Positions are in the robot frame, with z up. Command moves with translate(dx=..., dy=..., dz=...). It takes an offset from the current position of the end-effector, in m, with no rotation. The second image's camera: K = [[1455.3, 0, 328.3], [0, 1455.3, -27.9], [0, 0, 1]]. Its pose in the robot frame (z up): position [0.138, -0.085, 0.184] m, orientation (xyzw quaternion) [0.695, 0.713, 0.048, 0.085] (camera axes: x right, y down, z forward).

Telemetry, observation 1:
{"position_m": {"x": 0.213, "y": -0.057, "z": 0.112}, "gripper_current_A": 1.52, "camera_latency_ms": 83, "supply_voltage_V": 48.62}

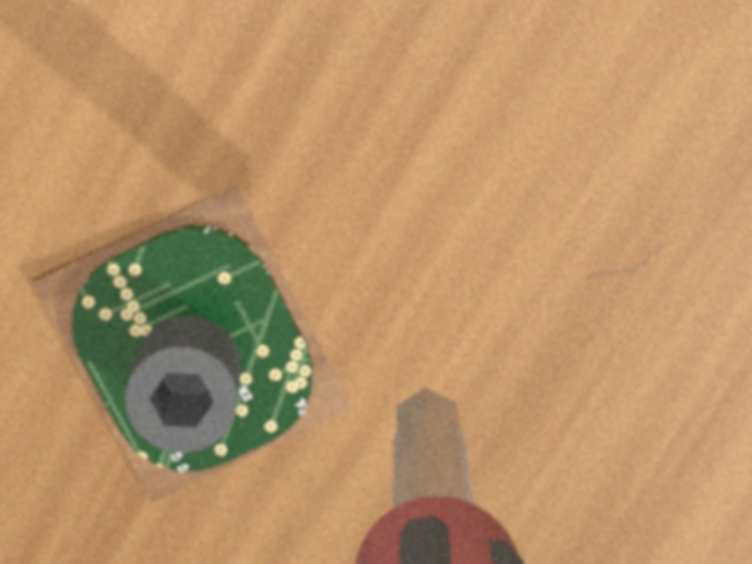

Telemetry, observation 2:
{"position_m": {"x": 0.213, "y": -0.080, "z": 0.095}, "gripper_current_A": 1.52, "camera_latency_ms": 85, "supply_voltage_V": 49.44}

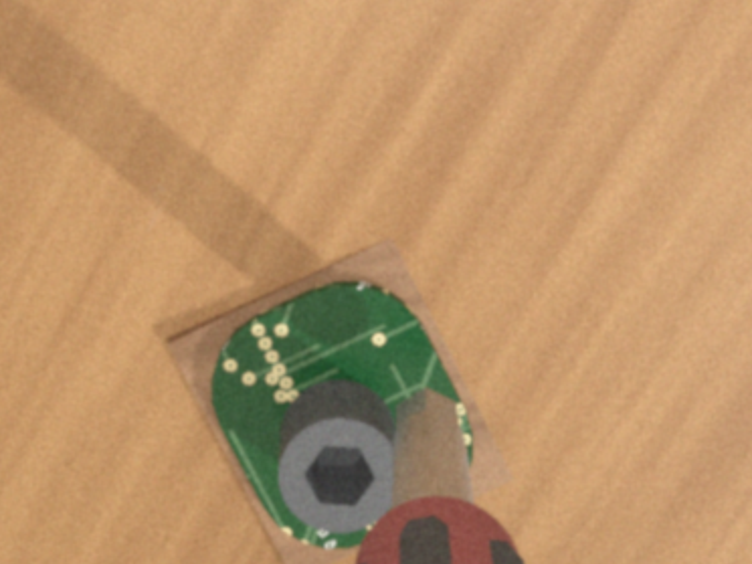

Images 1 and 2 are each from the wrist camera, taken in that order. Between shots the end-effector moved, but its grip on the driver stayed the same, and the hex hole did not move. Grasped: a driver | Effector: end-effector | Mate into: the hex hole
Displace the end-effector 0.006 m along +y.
translate(dx=0.000, dy=0.006, dz=0.000)

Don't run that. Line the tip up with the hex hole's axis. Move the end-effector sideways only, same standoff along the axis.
translate(dx=0.008, dy=-0.011, dz=0.001)

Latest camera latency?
85 ms
